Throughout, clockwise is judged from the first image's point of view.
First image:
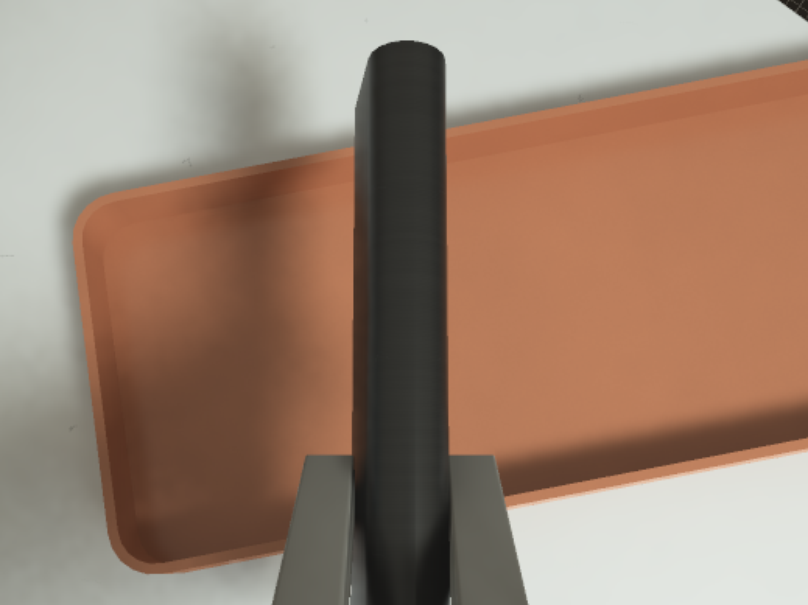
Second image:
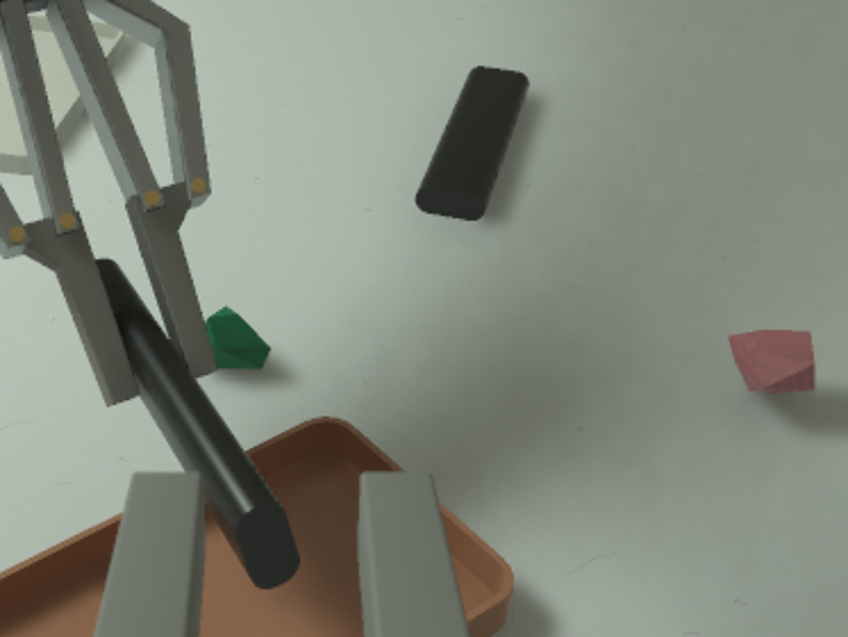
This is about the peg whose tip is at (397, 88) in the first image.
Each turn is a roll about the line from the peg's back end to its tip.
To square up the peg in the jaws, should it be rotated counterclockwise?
Yes
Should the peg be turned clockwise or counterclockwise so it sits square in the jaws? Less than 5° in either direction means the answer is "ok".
Counterclockwise
